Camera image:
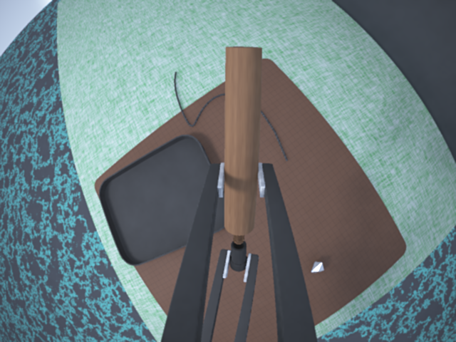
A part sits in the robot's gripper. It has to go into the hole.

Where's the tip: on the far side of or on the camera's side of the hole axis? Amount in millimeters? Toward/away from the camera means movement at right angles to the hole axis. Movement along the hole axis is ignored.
0 mm
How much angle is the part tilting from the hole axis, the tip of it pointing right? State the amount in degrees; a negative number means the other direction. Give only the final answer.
-1.7
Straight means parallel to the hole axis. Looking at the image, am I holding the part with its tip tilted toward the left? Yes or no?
Yes
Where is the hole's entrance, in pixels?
(238,244)
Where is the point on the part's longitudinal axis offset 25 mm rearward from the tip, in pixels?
(239,216)
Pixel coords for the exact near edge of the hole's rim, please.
(238,249)
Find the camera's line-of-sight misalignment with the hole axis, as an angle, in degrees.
38.2
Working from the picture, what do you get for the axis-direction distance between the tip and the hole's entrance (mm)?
5
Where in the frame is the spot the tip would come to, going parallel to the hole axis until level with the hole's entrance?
(238,244)
